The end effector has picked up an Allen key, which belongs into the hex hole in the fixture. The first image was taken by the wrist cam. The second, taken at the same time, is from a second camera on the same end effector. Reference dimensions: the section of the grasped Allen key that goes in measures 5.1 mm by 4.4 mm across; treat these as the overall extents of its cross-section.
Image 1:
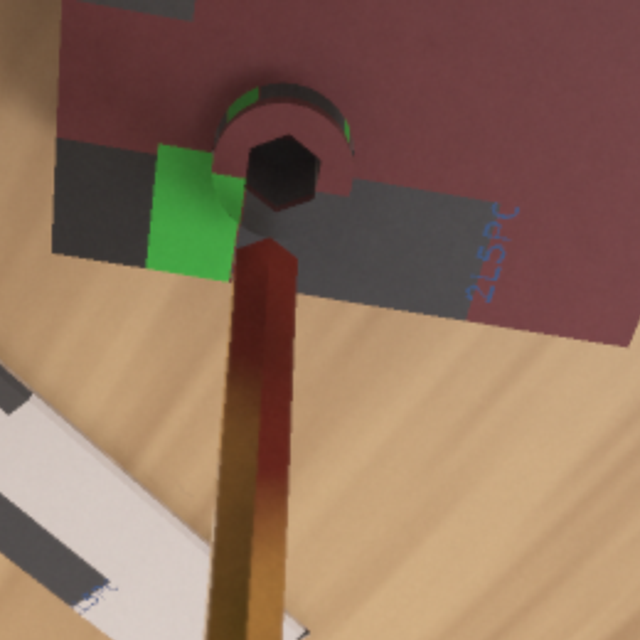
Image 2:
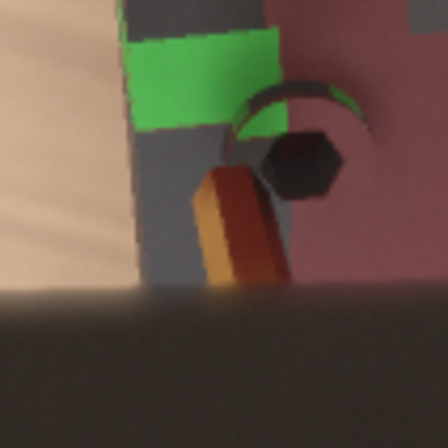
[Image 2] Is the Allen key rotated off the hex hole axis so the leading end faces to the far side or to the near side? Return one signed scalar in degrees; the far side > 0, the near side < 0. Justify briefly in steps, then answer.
If it were straight, the Allen key would be seen about 29° from end-on
It's seen about 29° from end-on
Its back end leans 29 - 29 = 0°
Answer: 0
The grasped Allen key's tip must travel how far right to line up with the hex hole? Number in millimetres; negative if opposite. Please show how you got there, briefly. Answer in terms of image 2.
Leading end at [230, 194], hex hole at [301, 165]
Gap along the axis ≈ 3.5 mm
Pushed straight in, it lands at [225, 169]
Its miss has a component of 75.0 px left
Scale that way ≈ 14.93 px/mm
Offset = 75.0 / 14.93 = 5.0 mm
Answer: 5.0
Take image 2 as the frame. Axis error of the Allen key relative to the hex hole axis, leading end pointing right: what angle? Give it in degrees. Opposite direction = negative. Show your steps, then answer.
Leading end at [230, 194]
10 mm back along its center line: [248, 270]
If it were straight, that would be at [248, 270]
The difference has a component of 0.0 px left
At about 16.08 px/mm, that's 0.0 / 16.08 = 0.0 mm
Its back end leans asin(0.0 / 10) = 0° that way
Answer: 0
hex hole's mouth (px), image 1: [282, 174]
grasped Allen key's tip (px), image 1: [264, 267]
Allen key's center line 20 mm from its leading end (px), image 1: [254, 446]
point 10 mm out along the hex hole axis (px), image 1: [278, 255]
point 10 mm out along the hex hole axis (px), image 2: [322, 238]
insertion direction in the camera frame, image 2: [-0.08, -0.43, 0.90]
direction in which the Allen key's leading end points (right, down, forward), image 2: [-0.08, -0.43, 0.90]
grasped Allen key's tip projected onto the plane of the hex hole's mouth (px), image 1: [266, 239]
